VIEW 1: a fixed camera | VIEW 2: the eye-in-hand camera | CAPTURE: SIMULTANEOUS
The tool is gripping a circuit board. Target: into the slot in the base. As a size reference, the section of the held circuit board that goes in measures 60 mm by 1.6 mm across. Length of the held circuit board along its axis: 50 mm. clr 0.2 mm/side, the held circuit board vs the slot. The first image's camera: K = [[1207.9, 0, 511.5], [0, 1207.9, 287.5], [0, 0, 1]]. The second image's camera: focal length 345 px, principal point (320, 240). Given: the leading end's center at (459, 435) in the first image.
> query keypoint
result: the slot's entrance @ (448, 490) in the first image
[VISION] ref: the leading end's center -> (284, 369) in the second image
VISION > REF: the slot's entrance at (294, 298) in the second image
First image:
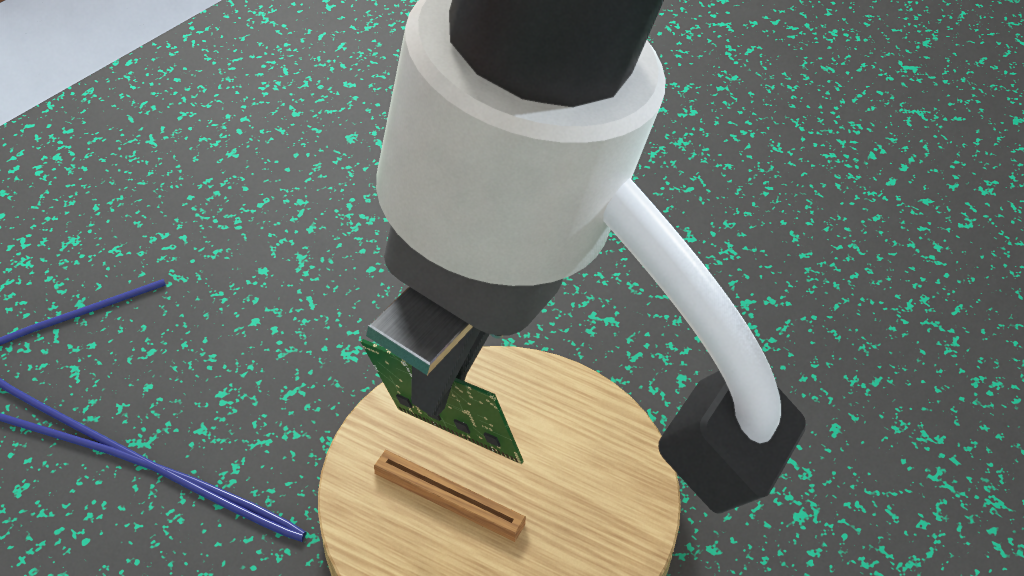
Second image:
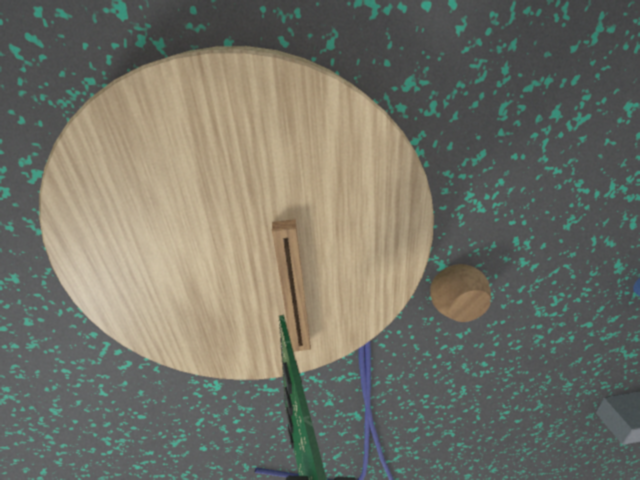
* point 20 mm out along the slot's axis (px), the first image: (448, 464)
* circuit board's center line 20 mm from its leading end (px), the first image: (446, 409)
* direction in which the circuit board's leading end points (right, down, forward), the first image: [0.21, 0.59, 0.78]
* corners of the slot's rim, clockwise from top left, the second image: (282, 239), (288, 238), (302, 345), (298, 345)
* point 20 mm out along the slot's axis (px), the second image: (296, 333)
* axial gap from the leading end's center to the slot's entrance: 37.1 mm
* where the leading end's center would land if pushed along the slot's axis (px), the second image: (282, 294)
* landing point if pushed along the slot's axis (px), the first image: (459, 484)
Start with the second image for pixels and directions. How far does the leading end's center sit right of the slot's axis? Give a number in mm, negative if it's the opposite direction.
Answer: -4.9
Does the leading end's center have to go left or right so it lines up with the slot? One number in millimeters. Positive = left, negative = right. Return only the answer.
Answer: -4.9
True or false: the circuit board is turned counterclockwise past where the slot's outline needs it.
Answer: False
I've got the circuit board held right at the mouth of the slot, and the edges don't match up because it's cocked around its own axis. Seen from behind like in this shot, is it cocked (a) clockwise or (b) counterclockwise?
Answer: a
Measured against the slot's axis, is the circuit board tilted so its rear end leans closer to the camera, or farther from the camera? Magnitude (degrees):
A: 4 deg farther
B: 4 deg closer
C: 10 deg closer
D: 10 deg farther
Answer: D
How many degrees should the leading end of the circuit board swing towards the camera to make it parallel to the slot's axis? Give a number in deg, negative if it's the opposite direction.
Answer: -10
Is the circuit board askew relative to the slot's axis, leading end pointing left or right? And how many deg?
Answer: left, 10 deg
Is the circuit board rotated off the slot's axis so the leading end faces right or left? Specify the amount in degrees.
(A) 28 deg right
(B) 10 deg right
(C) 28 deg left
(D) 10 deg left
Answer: D
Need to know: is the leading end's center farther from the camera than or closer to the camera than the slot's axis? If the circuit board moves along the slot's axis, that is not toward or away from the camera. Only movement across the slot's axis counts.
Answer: closer
